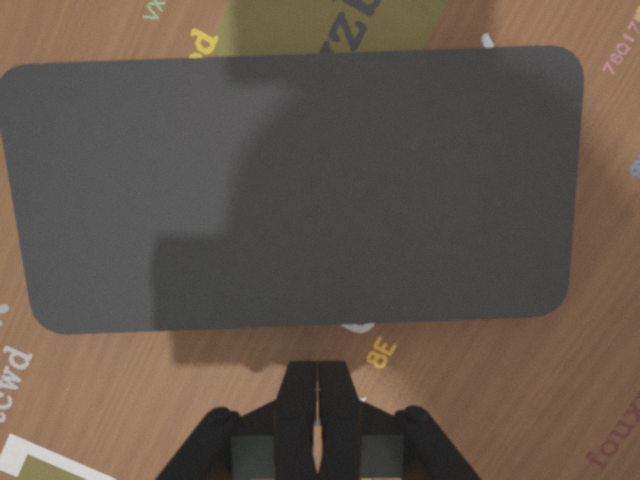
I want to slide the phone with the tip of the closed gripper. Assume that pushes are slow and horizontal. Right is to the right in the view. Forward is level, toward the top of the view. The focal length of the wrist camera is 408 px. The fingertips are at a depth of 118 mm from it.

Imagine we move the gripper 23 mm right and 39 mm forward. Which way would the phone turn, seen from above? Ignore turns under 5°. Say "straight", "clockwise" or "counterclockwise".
counterclockwise

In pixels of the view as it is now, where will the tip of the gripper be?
(400, 243)

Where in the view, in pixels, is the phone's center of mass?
(296, 197)

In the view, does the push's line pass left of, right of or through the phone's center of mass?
Right of it
